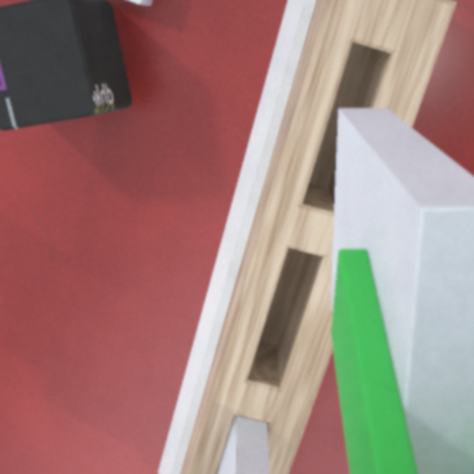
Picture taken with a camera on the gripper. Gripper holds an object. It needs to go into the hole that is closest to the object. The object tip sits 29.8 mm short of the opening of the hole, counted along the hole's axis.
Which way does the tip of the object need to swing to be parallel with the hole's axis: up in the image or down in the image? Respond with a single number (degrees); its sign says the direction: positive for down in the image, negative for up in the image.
0
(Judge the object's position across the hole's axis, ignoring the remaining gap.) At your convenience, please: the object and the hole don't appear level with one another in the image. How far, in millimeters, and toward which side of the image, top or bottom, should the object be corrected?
Toward the top, 6.3 mm
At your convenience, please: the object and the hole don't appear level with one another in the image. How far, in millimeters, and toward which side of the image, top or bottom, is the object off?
Toward the bottom, 6.3 mm
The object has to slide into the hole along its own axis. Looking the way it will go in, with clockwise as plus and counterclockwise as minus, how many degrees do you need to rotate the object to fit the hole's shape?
+16°
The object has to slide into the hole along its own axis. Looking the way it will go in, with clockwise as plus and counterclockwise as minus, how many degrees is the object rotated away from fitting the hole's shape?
-16°
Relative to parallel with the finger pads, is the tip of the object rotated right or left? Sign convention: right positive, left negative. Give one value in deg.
0
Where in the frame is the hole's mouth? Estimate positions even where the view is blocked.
(345, 132)
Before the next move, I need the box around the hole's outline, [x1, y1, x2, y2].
[302, 41, 392, 214]
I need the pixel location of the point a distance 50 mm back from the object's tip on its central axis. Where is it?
(442, 377)
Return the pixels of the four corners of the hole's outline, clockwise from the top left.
(353, 41), (392, 53), (338, 214), (302, 204)
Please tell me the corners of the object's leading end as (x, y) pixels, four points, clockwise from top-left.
(338, 108), (386, 108), (373, 304), (330, 305)
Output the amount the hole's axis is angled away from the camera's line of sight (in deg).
12°
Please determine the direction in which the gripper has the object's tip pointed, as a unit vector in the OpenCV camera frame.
[-0.02, -0.38, 0.92]
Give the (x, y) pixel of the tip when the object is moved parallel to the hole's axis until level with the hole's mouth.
(334, 167)
